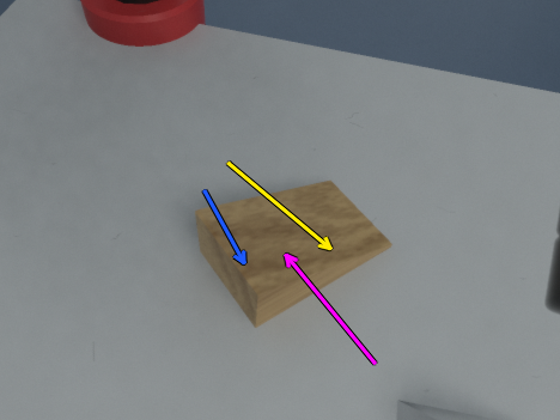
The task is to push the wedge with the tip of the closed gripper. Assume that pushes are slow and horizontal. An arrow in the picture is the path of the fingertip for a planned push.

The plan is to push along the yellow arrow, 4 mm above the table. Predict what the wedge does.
It slides, and turns clockwise by about 50° (seen from above).
